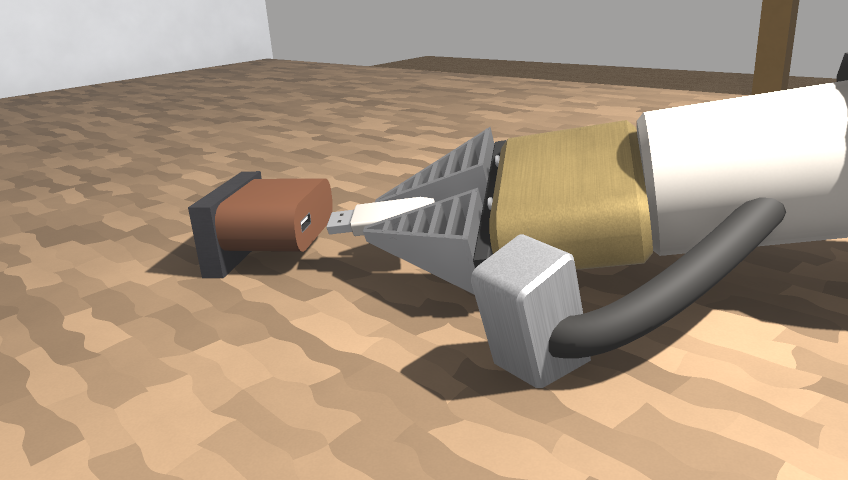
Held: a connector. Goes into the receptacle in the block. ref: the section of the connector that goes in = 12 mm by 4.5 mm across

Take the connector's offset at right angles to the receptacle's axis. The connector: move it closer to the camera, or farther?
Farther
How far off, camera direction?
2 mm too close to the camera.
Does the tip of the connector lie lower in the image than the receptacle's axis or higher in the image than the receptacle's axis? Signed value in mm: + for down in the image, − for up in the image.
0
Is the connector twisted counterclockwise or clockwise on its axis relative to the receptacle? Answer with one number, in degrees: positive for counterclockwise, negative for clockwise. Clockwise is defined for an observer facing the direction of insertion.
15
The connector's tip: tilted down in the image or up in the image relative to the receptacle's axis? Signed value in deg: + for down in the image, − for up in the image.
7
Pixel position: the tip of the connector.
x=330, y=223
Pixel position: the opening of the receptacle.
x=305, y=222
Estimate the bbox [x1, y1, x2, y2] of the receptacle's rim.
[300, 213, 310, 232]
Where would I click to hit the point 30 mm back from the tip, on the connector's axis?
x=392, y=215
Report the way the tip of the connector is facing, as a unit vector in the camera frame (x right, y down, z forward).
[-0.97, 0.11, 0.21]
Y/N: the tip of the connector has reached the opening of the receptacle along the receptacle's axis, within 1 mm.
No
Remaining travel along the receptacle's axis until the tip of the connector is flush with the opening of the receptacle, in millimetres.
13 mm
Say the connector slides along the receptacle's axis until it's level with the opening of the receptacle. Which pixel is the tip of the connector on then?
x=304, y=223
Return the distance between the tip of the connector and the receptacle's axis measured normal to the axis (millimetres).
2 mm
